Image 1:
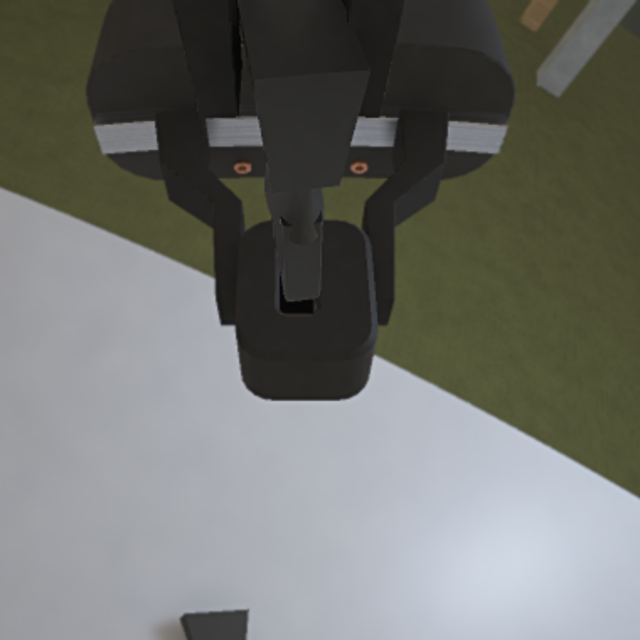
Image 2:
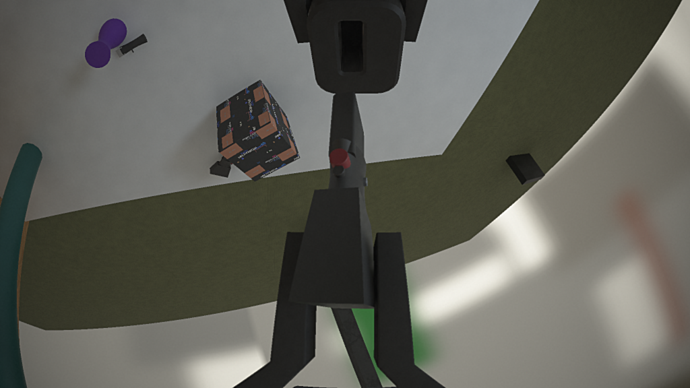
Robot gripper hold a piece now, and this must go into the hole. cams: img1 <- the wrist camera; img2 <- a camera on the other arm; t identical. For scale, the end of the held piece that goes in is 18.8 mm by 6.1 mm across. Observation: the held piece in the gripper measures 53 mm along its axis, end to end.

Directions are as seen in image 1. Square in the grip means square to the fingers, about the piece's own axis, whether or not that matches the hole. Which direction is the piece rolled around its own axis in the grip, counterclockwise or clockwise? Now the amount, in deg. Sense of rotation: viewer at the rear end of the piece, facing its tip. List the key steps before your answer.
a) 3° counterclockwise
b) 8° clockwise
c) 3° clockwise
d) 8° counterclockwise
Across its tip, its midline runs from [278, 262] to [311, 258]
Square in the fingers, that would run from [278, 260] to [311, 260]
So it's rolled about 8° counterclockwise
=> d
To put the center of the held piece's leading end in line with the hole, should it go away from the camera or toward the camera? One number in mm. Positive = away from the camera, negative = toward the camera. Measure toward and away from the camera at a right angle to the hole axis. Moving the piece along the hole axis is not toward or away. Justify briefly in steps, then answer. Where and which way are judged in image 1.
Image 1: tip at [295, 260], hole at [297, 272]
Image 2: tip at [349, 114], hole at [351, 49]
Let g be the gap along the axis, d the offset away from image 1's camera, and s the offset to the right in image 1
s ≈ -0.5 mm
In image 1 it looks 2.2 mm out along the axis: 0.62 g + 0.79 d = 2.2
In image 2 it looks 18.9 mm out along the axis: 0.57 g - 0.82 d - 0.02 s = 18.9
Solving: g = 17.4 mm, d = -10.9 mm
=> 10.9
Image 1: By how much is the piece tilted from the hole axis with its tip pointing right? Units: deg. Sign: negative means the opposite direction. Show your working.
Tip at [295, 260]
50 mm back along its center line: [290, 18]
If it were straight, that would be at [295, 18]
The difference has a component of 4.8 px left
At about 8.11 px/mm, that's 4.8 / 8.11 = 0.6 mm
Its rear end leans asin(0.6 / 50) = 1° that way, so its tip points right
=> 1
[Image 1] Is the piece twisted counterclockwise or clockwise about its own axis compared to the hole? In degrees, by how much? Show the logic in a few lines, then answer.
Across its tip, its midline runs from [278, 262] to [311, 258]
Matched to the hole, that would run from [278, 260] to [311, 260]
So it's rolled about 8° counterclockwise
=> 8° counterclockwise
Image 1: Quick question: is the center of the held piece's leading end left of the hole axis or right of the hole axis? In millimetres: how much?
0.5 mm left
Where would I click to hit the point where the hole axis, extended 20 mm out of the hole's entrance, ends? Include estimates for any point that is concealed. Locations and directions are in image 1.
[298, 206]
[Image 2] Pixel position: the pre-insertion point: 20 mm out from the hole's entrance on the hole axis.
[350, 93]
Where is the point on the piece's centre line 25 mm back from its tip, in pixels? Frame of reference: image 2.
[347, 191]
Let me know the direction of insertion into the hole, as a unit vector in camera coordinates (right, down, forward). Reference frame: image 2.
[0.01, -0.90, 0.43]
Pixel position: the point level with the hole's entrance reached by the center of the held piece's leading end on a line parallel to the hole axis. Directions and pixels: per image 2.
[350, 75]
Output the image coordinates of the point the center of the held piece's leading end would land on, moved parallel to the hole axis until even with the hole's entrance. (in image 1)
[294, 315]
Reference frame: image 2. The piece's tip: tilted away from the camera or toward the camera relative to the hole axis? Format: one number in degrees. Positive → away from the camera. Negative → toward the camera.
0
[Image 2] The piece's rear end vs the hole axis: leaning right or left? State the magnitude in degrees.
1° left
